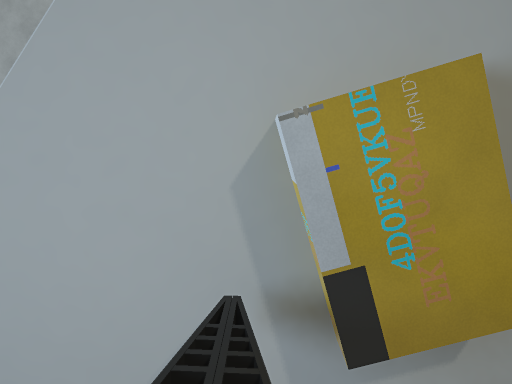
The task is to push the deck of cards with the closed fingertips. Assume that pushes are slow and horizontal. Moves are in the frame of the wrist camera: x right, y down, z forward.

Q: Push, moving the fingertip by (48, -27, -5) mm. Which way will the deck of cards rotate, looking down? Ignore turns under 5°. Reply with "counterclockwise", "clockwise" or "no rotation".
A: no rotation

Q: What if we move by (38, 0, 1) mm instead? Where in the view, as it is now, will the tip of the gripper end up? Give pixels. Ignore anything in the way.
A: (327, 313)
